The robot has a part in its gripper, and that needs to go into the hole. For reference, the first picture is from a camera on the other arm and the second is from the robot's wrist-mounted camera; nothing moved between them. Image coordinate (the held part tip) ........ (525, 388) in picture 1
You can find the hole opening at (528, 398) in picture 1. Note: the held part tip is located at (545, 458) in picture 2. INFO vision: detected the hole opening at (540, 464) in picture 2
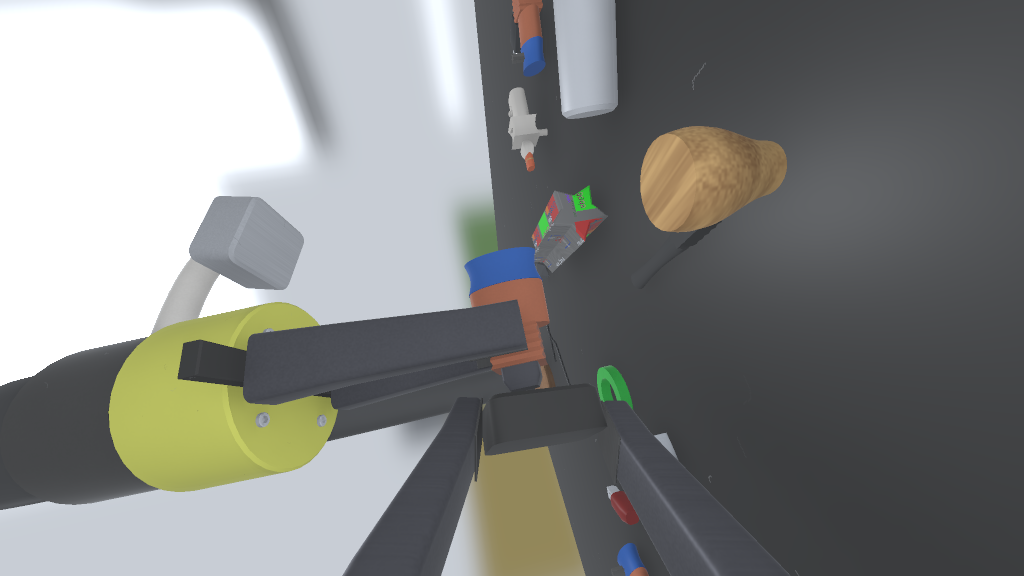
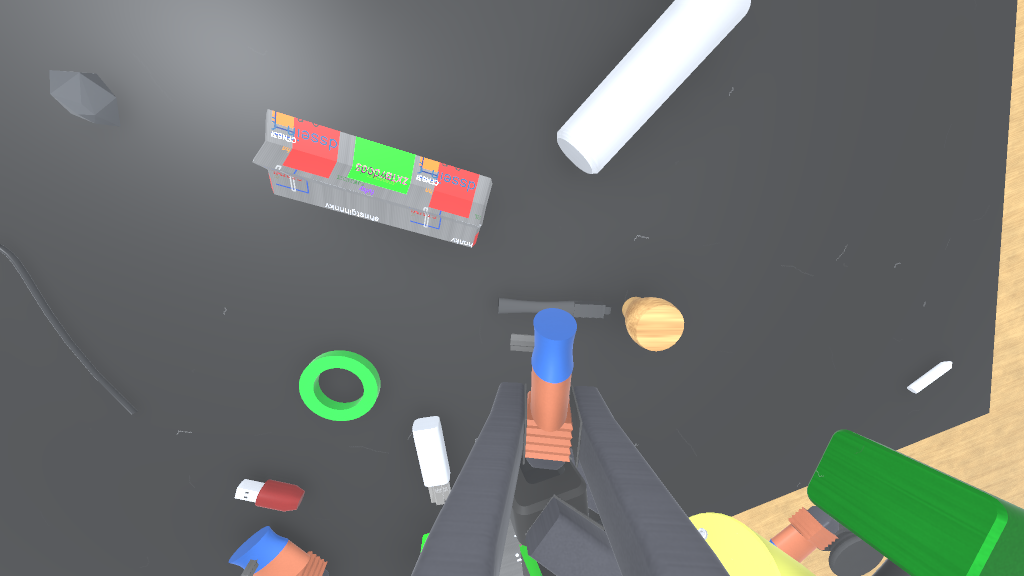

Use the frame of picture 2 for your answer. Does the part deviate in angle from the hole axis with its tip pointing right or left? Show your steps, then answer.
Tip at (545, 458)
50 mm back along its center line: (553, 340)
If it were straight, that would be at (530, 341)
The difference has a component of 22.7 px right
At about 2.82 px/mm, that's 22.7 / 2.82 = 8.0 mm
Its back end leans asin(8.0 / 50) = 9° that way, so its tip points left
Answer: Left

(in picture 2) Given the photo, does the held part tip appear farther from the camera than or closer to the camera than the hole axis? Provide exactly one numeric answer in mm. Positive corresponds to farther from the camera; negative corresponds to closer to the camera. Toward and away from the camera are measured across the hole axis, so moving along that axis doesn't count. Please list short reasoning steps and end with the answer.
Picture 2: tip at (545, 458), hole at (540, 464)
Picture 1: tip at (525, 388), hole at (528, 398)
Let g be the gap along the axis, d the offset away from picture 2's camera, and s the offset to the right in picture 2
s ≈ 2.1 mm
In picture 2 it looks 1.9 mm out along the axis: 0.74 g + 0.67 d - 0.01 s = 1.9
In picture 1 it looks -0.5 mm across the axis (right is positive): 1.0 d = -0.5
Solving: g = 3.0 mm, d = -0.5 mm
Answer: -0.5

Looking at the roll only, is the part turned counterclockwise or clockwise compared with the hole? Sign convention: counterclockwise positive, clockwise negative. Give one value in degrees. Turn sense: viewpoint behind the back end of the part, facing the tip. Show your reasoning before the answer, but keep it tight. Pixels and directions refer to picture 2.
Across its tip, its midline runs from (531, 457) to (558, 459)
Matched to the hole, that would run from (532, 461) to (557, 456)
So it's rolled about 23° clockwise
Answer: -23

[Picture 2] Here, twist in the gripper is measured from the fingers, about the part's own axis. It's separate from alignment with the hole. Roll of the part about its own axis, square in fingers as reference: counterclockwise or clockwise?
Clockwise

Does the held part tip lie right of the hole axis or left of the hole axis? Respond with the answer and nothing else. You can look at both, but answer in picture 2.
Right

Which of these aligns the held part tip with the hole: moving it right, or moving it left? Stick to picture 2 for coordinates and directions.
Left
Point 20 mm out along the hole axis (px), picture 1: (518, 349)
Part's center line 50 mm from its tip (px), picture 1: (502, 272)
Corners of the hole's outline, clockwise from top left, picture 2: (515, 457), (550, 445), (567, 472), (528, 486)
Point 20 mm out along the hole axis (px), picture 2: (534, 421)
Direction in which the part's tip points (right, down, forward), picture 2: [-0.03, 0.96, 0.26]
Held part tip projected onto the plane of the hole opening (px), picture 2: (545, 465)
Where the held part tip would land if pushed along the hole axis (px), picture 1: (526, 396)
